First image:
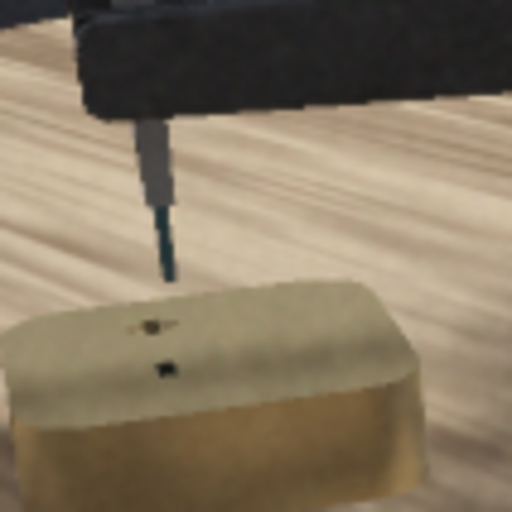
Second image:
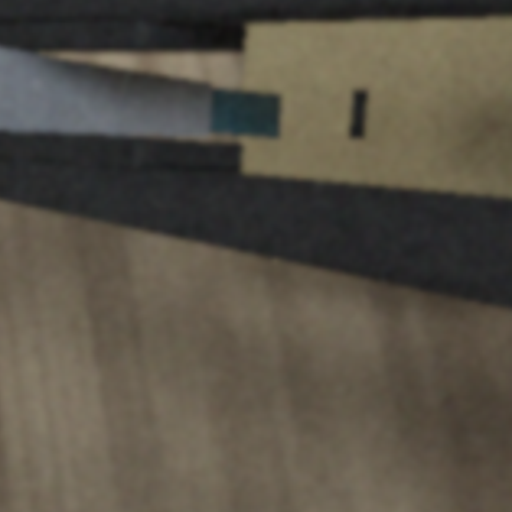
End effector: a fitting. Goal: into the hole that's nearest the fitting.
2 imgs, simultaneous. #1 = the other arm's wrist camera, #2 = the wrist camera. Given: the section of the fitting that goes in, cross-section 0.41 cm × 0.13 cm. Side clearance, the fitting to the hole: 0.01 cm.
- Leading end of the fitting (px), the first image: [169, 275]
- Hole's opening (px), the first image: [166, 369]
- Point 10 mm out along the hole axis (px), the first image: [156, 275]
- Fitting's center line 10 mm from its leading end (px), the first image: [156, 181]
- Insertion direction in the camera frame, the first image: [0.08, 0.97, 0.24]
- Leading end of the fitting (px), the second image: [276, 116]
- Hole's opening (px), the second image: [358, 114]
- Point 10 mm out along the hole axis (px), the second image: [270, 100]
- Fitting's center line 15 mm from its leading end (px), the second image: [133, 102]
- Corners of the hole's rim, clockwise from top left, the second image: [354, 91], [366, 91], [362, 137], [350, 137]
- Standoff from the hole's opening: 0.0102 m
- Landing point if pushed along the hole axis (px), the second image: [366, 129]
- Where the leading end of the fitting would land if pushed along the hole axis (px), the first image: [179, 371]

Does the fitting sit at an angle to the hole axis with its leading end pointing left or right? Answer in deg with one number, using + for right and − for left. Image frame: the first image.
1

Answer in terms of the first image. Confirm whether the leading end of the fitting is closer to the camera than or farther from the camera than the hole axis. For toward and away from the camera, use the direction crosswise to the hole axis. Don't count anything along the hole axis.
Closer

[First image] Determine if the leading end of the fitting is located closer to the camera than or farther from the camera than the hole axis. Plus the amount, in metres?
0.0013 m closer

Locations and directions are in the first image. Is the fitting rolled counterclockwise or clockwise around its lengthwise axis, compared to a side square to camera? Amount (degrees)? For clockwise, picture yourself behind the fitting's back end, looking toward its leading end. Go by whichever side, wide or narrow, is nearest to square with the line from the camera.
Unclear from this view: somewhere between 4° clockwise and 51° counterclockwise. I'd look again from closer, or from another side.

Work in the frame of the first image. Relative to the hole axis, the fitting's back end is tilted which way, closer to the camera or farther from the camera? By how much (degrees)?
3° closer

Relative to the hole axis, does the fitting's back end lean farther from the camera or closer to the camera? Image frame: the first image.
Closer

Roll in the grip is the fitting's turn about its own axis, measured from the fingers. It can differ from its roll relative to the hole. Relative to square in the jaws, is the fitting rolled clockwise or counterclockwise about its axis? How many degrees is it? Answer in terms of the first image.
0°

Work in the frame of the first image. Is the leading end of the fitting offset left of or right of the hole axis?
Right

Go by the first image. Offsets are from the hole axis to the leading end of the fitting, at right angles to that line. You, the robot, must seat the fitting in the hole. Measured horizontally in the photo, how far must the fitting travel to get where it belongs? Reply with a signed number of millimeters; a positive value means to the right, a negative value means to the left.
-1.2 mm
